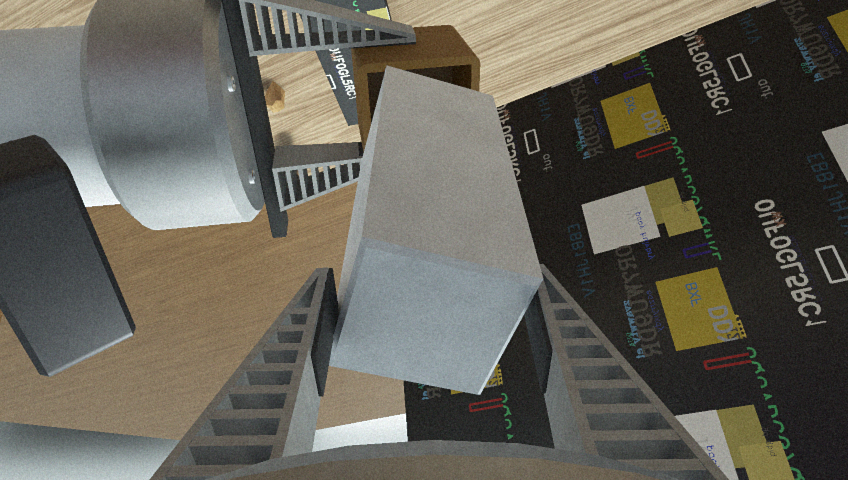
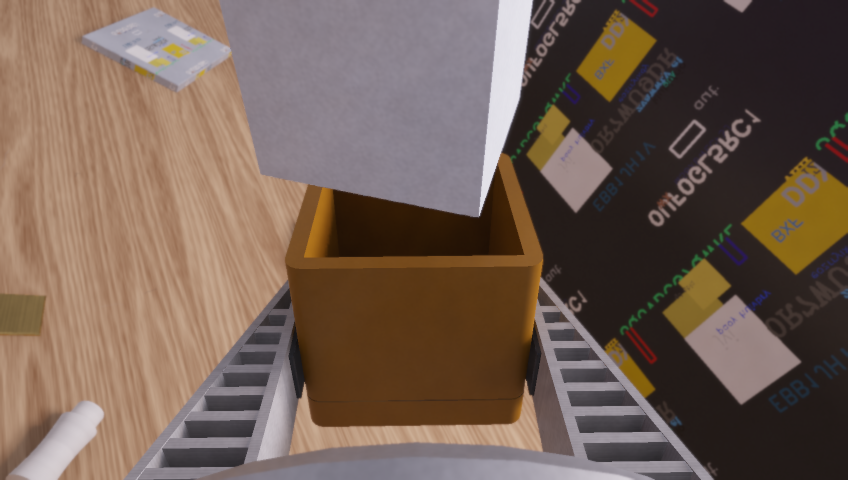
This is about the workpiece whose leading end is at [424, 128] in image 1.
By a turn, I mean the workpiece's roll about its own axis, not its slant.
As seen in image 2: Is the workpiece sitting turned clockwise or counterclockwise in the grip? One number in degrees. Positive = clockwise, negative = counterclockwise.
18
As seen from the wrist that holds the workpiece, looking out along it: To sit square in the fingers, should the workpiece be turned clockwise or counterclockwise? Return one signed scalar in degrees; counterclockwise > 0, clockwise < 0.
18
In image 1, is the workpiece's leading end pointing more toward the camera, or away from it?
away
